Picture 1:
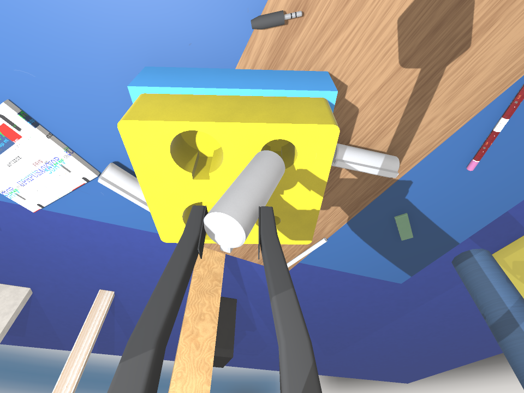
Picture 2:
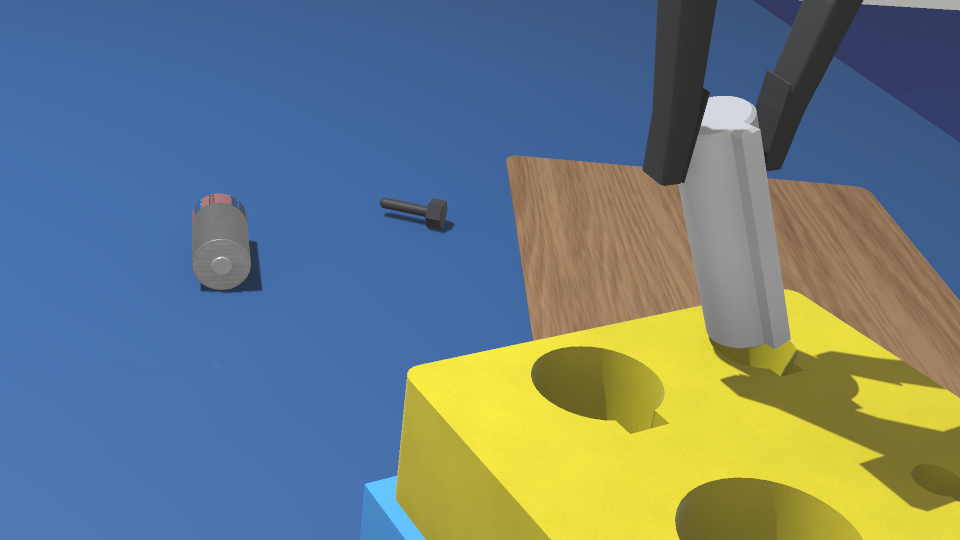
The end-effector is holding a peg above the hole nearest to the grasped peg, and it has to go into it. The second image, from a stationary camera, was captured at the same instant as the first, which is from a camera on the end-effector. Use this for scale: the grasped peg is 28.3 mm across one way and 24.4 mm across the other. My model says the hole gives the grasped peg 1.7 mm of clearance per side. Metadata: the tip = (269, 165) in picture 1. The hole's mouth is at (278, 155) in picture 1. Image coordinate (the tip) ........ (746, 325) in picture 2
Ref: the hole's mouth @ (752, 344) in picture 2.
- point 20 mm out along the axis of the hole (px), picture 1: (280, 172)
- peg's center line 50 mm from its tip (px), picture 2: (723, 186)
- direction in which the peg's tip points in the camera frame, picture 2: [0.25, 0.82, 0.52]
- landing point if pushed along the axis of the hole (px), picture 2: (740, 351)
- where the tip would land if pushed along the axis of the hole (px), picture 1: (269, 157)
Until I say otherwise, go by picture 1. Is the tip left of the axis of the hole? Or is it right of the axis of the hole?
left
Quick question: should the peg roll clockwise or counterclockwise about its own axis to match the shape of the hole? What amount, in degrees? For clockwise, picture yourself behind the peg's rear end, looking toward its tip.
0°
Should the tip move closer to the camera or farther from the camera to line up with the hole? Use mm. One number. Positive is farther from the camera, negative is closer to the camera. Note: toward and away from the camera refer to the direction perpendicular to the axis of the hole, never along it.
-1.2
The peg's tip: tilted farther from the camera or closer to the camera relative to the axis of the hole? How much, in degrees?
farther, 9°
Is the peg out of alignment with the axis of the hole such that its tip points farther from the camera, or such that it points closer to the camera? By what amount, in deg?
farther, 9°
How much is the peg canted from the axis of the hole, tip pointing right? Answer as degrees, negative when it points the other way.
20
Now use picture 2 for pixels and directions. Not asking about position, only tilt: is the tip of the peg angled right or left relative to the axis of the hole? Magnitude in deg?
right, 18°
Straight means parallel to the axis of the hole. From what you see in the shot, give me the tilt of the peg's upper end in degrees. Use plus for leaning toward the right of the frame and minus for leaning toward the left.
-18°
